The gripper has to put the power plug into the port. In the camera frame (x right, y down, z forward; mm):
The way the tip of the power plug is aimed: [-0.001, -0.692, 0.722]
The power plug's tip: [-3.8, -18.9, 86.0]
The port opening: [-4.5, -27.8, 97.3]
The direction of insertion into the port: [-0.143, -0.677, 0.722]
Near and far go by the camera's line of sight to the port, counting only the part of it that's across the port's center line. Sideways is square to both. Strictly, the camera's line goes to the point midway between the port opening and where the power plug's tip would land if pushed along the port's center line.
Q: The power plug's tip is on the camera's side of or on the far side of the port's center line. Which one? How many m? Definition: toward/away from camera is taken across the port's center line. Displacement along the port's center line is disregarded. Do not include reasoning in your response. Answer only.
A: Camera's side, 0.001 m

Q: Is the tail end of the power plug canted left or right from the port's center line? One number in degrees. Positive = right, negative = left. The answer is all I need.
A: -8

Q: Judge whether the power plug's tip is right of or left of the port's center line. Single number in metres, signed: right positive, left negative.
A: -0.001
